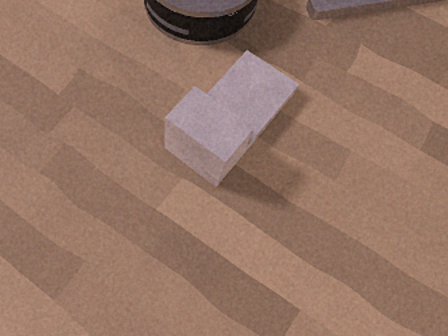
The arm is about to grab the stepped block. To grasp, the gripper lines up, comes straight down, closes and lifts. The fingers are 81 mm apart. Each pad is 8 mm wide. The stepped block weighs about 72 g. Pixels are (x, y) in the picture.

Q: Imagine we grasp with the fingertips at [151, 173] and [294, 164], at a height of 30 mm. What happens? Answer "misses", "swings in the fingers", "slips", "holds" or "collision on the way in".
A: slips
